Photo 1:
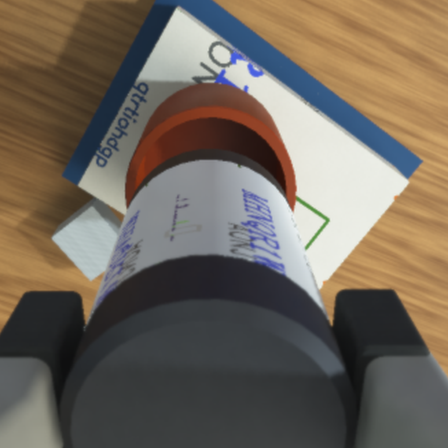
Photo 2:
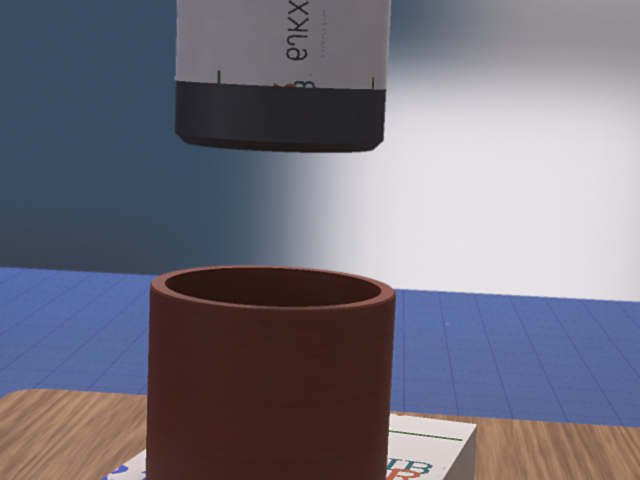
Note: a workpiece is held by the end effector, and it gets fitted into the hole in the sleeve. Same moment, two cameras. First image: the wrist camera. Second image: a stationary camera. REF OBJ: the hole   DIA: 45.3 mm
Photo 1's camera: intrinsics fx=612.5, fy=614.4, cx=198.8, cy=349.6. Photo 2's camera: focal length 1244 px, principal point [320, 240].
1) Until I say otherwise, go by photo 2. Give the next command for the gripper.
It's lined up and straight, so guide it straight in.
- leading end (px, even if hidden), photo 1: [209, 232]
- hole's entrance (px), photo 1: [210, 197]
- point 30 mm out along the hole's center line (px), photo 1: [210, 233]
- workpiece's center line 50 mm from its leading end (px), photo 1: [208, 327]
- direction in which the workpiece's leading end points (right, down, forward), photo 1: [0.02, -0.52, 0.85]
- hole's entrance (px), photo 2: [273, 285]
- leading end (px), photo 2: [279, 145]
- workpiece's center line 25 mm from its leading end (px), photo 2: [283, 22]
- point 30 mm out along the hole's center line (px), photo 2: [279, 141]
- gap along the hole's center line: 29 mm
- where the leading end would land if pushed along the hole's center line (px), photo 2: [273, 285]
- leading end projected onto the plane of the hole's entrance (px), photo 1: [209, 197]
